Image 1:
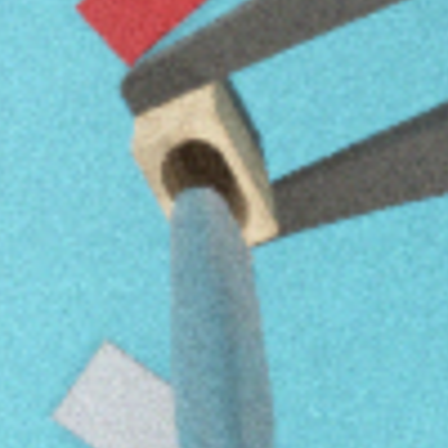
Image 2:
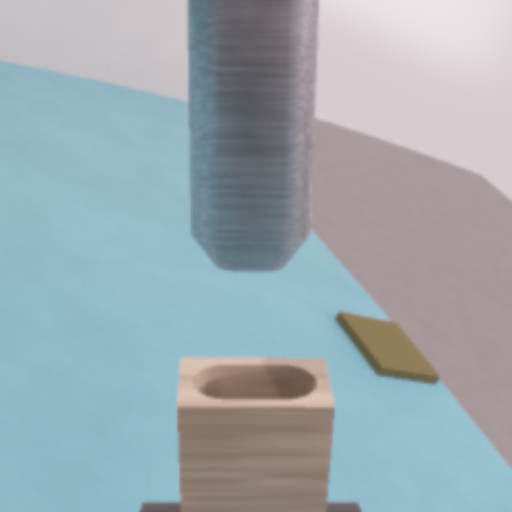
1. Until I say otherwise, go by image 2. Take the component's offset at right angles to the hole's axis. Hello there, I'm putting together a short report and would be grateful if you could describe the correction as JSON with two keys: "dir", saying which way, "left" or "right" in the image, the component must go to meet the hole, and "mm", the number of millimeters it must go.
{"dir": "right", "mm": 0.8}
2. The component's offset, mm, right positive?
-0.8 mm
